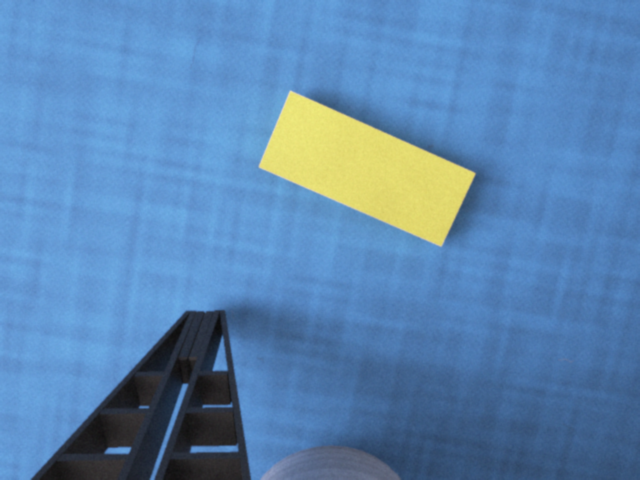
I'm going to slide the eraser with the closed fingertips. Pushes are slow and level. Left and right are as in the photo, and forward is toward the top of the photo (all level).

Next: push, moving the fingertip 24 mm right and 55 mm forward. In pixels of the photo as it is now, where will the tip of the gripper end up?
(289, 127)

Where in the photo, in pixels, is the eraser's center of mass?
(365, 170)

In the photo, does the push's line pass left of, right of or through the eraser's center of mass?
Left of it

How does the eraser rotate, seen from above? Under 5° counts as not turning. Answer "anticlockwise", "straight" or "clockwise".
clockwise

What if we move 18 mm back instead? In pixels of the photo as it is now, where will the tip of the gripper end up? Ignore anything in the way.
(208, 381)

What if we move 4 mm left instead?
(192, 322)

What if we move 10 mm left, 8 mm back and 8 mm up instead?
(164, 358)
